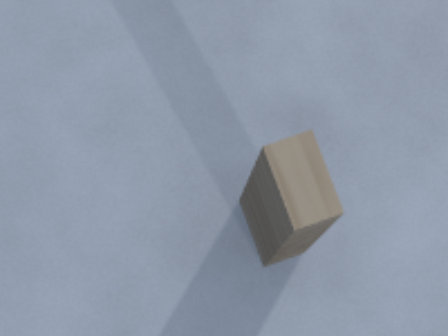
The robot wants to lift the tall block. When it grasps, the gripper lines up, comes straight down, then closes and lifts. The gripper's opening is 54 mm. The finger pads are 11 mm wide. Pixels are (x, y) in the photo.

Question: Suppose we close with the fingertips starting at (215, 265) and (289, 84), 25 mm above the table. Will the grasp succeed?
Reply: No
